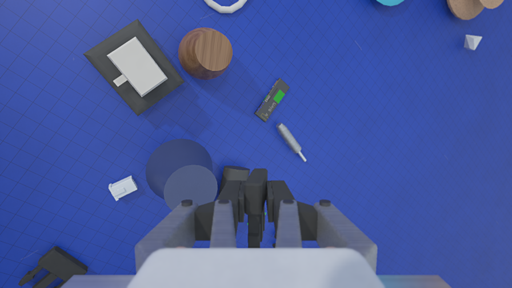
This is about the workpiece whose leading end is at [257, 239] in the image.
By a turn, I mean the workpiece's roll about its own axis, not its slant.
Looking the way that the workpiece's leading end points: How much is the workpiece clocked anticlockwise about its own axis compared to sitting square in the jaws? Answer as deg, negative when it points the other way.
-7
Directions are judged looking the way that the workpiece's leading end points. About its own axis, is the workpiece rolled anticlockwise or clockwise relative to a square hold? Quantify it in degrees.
7 deg clockwise
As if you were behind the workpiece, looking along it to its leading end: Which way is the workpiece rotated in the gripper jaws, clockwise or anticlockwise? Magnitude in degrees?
7 deg clockwise
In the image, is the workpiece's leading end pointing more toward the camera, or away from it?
Away
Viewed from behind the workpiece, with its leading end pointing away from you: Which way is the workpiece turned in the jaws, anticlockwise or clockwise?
Clockwise
